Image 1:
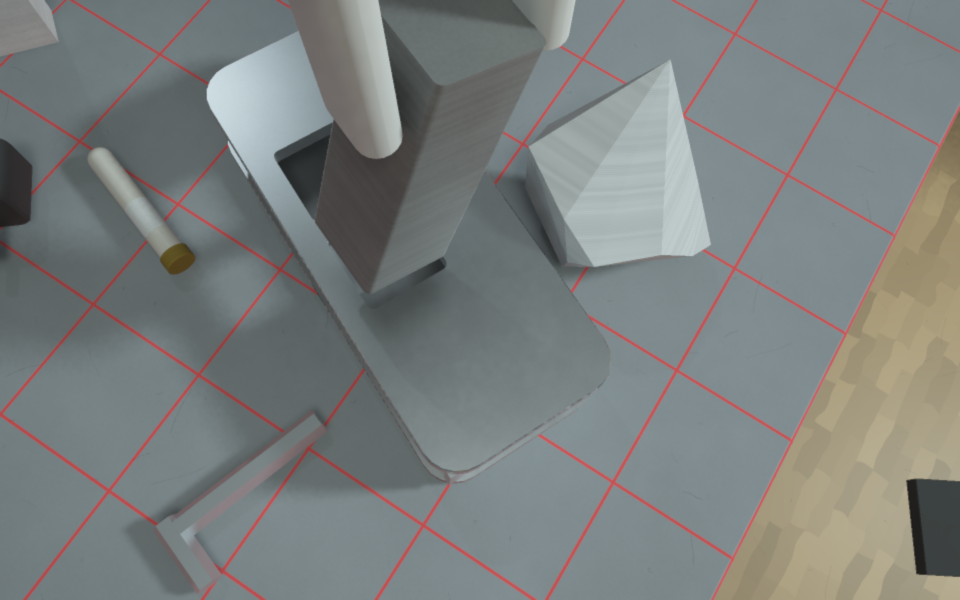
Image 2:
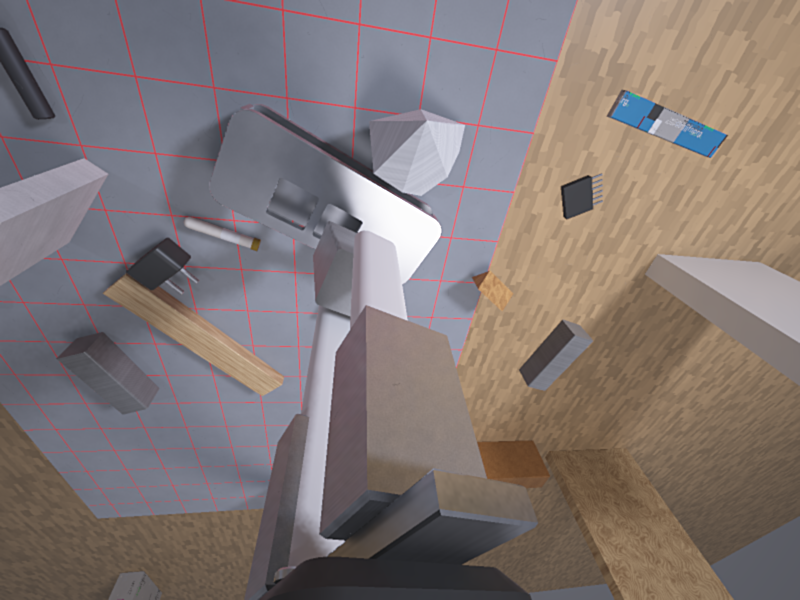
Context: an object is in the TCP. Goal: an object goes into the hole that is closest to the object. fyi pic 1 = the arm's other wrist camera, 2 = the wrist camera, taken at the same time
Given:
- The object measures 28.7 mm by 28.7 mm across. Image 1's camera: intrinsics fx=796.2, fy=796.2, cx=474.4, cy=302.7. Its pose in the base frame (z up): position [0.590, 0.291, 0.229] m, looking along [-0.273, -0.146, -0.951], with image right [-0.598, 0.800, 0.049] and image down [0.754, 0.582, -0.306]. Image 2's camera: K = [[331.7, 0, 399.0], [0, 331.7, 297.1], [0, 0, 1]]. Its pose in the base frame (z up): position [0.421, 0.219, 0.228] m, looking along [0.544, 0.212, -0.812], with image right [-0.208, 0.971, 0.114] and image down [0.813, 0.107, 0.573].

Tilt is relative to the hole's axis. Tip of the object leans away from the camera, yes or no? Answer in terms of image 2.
Yes
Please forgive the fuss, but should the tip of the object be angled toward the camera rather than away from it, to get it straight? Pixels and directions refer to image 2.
Yes
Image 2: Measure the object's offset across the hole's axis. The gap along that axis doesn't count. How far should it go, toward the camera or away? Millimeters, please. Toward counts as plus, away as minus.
+3.8 mm
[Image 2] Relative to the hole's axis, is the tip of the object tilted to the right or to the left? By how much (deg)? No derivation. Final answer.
Left, 5°
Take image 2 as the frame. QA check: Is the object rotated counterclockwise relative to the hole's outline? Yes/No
Yes
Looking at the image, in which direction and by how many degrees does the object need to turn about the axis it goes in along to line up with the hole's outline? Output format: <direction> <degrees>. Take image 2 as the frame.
clockwise 3
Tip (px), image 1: (380, 236)
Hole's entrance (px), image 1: (386, 252)
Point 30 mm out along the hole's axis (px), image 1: (380, 213)
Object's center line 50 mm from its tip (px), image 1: (416, 129)
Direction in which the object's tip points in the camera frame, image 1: [-0.27, 0.44, 0.86]
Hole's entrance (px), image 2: (337, 228)
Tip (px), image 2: (339, 247)
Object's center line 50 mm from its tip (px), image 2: (346, 266)
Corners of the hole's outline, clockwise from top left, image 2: (328, 202), (364, 221), (346, 252), (311, 235)
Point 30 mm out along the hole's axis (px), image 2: (336, 246)
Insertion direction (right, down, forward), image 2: [-0.11, -0.57, 0.81]
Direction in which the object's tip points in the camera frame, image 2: [-0.25, -0.35, 0.90]
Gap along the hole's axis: 23.6 mm
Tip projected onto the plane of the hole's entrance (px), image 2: (340, 233)
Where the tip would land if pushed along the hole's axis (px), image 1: (385, 264)
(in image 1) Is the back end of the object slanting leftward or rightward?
It slants rightward.
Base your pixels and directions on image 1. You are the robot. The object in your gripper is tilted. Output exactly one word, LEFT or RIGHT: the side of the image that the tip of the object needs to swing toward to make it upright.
RIGHT
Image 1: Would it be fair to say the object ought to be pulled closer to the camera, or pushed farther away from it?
pushed
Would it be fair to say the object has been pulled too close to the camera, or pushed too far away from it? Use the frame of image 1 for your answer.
pulled
